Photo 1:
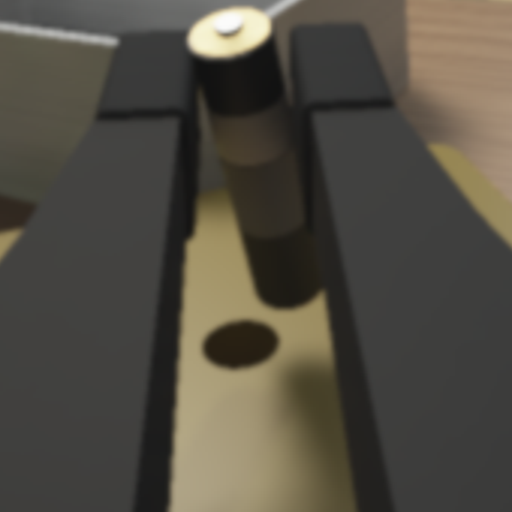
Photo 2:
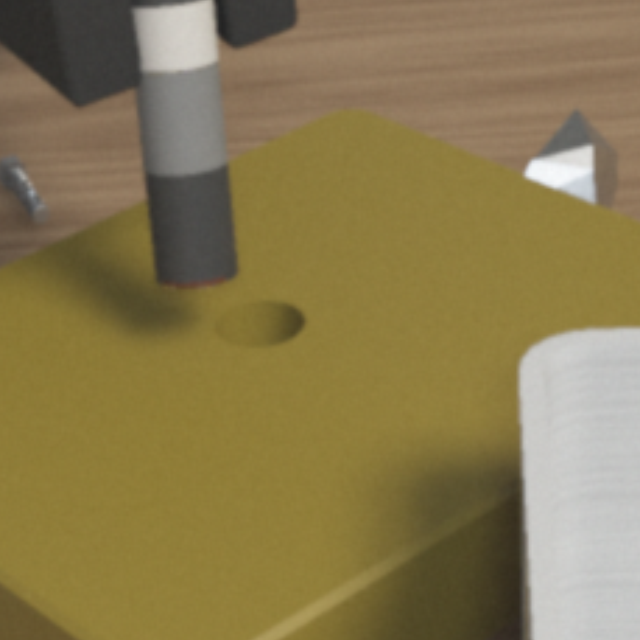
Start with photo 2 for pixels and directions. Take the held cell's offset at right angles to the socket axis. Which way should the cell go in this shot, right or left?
It should go right.
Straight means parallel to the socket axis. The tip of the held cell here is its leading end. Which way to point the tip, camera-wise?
Away from the camera.
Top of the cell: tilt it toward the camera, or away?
Toward
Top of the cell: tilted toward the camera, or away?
Away
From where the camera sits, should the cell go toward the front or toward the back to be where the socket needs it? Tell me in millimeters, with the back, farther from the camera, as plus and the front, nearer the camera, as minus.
+3.5 mm
